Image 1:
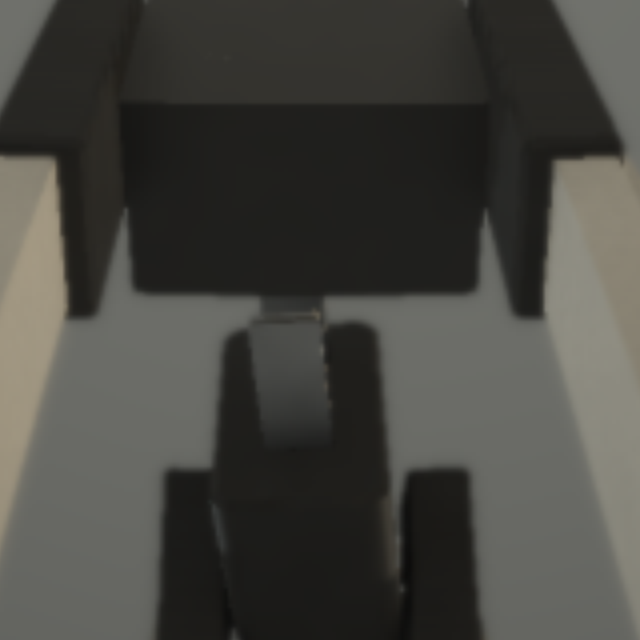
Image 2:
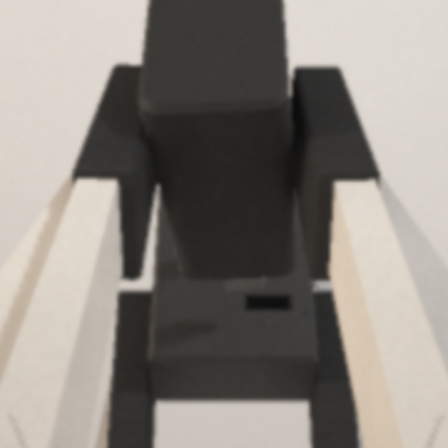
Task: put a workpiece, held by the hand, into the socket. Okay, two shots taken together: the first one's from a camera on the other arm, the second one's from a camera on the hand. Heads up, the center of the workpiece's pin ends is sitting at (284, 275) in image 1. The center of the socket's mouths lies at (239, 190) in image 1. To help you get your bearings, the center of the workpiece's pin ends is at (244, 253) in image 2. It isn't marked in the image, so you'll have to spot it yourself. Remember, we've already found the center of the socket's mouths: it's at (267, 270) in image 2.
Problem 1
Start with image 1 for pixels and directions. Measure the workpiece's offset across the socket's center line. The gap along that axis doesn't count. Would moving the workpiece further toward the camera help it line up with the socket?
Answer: No

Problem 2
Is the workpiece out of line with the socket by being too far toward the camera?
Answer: Yes

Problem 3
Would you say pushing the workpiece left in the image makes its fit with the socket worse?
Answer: No

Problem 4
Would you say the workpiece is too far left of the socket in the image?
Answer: No

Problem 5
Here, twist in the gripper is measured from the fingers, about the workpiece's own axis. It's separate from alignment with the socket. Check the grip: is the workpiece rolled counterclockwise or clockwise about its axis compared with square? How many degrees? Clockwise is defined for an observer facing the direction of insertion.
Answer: 0°

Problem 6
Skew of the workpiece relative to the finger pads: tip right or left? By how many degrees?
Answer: Left, 5°
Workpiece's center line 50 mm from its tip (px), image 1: (328, 626)
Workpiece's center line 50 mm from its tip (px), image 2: (216, 36)
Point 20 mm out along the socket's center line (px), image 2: (272, 205)
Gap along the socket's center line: 8.3 mm
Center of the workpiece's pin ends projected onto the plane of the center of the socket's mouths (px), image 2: (244, 278)
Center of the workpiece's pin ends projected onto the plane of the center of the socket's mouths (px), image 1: (283, 199)
